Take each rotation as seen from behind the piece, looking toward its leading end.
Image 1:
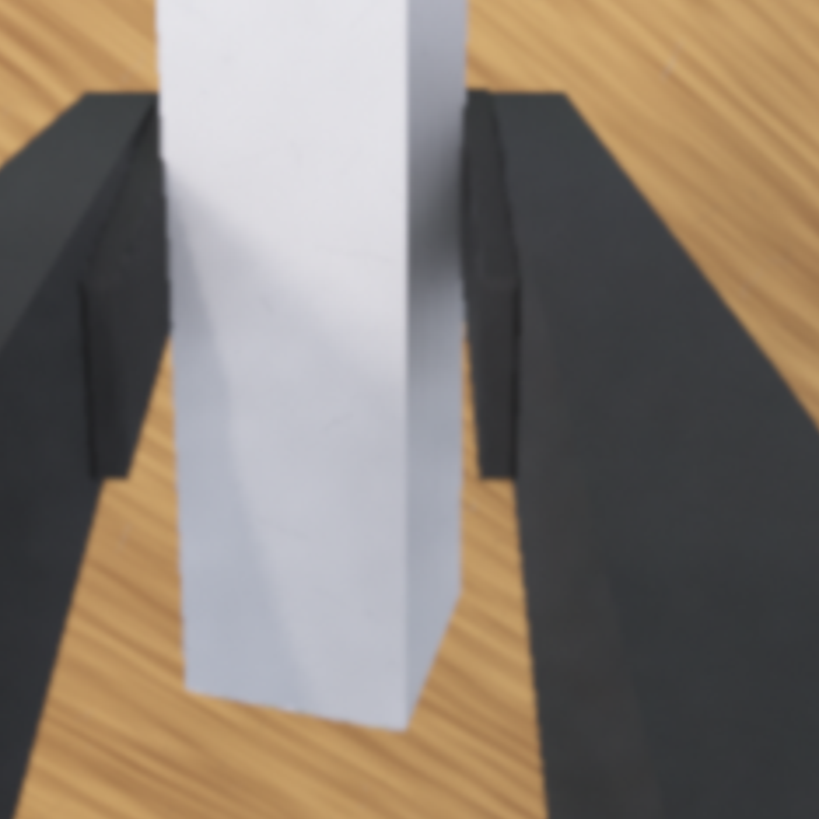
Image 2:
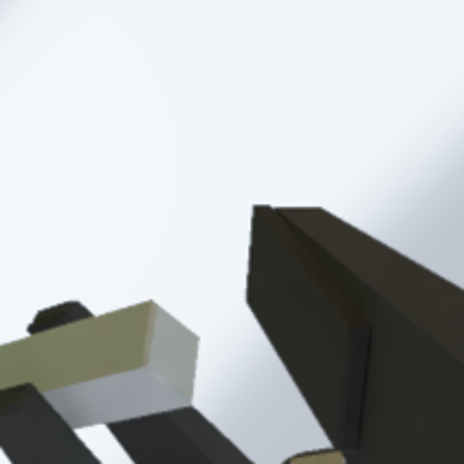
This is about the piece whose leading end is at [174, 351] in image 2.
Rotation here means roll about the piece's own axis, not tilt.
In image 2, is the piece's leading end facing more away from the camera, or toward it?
Toward

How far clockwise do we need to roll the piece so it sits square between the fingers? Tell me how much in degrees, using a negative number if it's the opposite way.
-15.4
